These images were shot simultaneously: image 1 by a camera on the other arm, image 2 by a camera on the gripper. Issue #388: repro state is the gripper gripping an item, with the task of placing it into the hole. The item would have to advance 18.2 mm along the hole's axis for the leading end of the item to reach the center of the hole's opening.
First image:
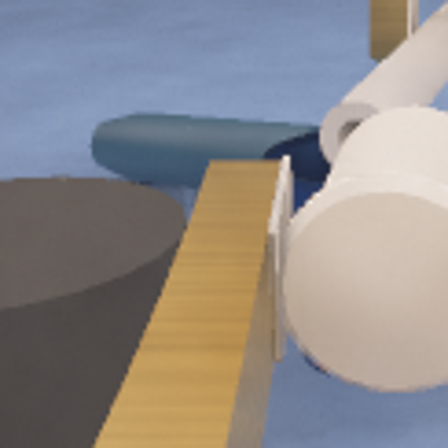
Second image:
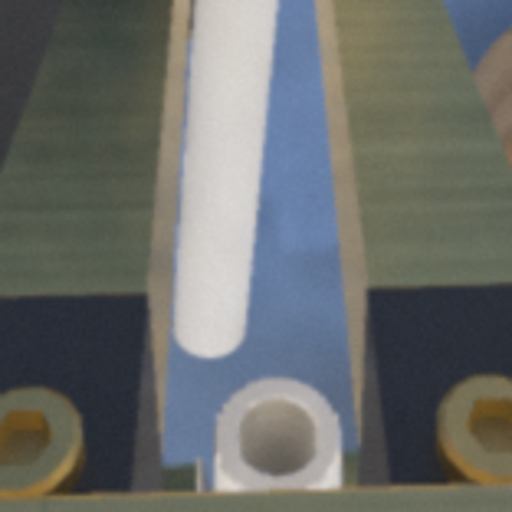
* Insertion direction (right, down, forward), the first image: [-0.09, 0.34, -0.94]
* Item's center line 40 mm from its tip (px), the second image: (231, 51)
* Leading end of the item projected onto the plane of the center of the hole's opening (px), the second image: (213, 424)
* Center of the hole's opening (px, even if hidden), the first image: (414, 184)
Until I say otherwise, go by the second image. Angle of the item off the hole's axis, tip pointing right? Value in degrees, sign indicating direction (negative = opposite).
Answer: -5.3
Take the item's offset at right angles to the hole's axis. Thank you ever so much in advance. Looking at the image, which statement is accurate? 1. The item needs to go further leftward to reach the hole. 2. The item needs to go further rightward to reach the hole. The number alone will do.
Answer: 2
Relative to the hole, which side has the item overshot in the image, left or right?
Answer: Left
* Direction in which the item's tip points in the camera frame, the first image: [-0.18, 0.27, -0.95]
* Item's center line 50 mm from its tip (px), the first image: (427, 59)
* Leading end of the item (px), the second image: (209, 326)
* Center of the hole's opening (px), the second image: (277, 434)
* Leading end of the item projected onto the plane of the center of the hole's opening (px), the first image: (333, 195)
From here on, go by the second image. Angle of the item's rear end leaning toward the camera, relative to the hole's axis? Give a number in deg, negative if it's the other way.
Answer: -3.9
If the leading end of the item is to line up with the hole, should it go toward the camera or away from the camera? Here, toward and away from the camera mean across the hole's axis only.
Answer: Toward
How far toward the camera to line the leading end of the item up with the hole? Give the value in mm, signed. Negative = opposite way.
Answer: 1.8
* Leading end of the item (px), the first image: (356, 138)
